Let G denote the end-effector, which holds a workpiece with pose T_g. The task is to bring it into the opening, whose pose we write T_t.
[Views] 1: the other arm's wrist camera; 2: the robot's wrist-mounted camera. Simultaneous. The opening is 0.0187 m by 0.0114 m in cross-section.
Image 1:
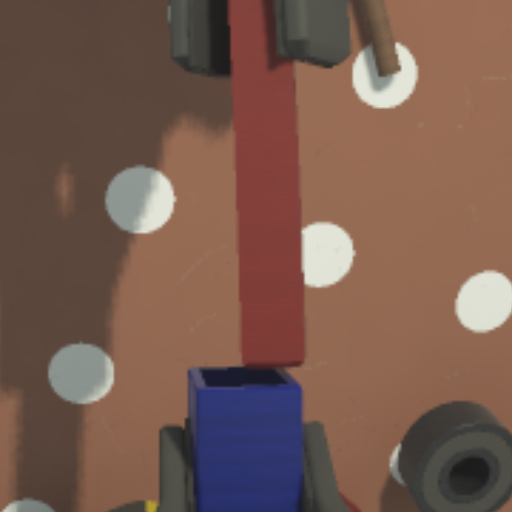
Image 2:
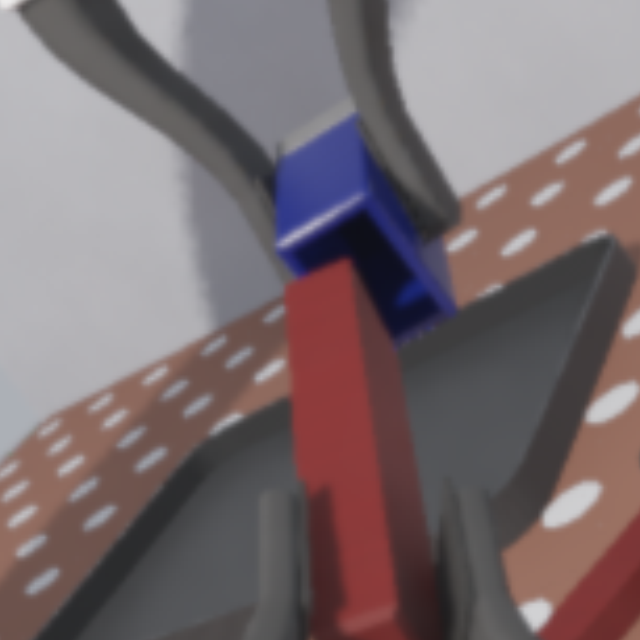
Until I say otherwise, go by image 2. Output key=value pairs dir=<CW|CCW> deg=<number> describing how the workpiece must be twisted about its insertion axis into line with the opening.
dir=CCW deg=10
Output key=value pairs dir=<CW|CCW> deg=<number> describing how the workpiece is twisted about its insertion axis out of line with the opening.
dir=CW deg=10
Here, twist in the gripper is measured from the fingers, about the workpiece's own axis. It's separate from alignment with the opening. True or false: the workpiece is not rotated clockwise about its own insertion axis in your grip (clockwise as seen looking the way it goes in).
True
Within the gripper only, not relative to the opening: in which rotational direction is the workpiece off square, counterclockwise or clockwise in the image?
Counterclockwise
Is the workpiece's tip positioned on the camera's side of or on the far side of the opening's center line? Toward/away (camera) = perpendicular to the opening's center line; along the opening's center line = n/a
Far side
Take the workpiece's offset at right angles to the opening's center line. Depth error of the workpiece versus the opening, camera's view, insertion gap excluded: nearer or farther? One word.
farther
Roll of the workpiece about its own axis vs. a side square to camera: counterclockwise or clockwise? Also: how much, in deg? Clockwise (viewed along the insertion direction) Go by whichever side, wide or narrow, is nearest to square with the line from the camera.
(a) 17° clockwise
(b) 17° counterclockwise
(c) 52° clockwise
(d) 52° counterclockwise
b
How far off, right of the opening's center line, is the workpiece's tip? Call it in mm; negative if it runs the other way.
-4
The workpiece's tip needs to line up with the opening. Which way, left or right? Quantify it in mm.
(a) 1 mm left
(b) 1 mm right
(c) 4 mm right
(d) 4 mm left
c
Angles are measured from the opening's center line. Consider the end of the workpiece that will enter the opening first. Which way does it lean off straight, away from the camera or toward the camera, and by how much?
Toward the camera, 3°
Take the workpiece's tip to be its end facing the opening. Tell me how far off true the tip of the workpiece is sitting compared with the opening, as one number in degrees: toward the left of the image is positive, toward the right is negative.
2°
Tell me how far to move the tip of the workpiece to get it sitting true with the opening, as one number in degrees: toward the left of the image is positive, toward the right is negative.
-2°
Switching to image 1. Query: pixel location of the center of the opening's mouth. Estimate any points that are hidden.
(241, 376)
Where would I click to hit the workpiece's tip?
(275, 363)
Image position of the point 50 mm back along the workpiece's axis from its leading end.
(262, 33)
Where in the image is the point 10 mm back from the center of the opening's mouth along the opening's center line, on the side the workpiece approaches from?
(240, 308)
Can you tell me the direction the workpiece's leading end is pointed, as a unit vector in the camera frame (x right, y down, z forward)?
[0.02, 0.98, -0.21]
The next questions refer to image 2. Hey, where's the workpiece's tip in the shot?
(340, 315)
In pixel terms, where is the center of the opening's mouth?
(367, 282)
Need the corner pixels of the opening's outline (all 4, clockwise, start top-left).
(290, 252), (365, 206), (443, 310), (370, 353)
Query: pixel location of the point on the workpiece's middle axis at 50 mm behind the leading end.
(373, 579)
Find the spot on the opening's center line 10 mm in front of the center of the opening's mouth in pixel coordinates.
(371, 321)
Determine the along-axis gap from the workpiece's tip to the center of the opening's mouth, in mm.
1 mm
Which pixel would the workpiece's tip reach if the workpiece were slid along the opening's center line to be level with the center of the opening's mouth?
(340, 310)
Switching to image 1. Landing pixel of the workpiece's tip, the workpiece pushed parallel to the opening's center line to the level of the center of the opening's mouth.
(275, 373)
